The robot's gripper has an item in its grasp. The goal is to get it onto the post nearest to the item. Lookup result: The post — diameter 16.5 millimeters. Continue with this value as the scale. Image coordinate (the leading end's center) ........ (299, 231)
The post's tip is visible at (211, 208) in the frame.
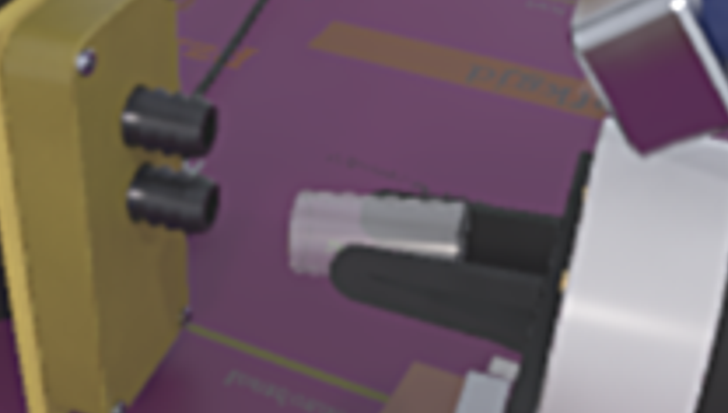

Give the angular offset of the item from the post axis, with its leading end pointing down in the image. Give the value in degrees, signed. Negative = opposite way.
+7.3
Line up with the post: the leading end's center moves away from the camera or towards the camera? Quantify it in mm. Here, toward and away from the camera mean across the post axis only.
Hard to tell from this view: somewhere between 5 mm towards and 6 mm away. I'd look again from closer, or from another side.
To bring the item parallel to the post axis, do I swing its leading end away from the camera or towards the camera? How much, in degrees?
Away, 0.5 degrees
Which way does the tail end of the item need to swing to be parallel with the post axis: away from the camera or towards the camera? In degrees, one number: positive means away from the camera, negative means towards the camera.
-0.5
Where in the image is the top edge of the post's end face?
(216, 183)
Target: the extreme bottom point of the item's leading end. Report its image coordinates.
(295, 272)
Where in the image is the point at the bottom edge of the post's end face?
(205, 233)
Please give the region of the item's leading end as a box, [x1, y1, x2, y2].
[288, 191, 310, 272]
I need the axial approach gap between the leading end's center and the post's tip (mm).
24 mm
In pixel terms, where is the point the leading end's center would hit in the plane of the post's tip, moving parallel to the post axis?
(208, 210)
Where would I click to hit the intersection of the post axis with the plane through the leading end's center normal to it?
(302, 229)
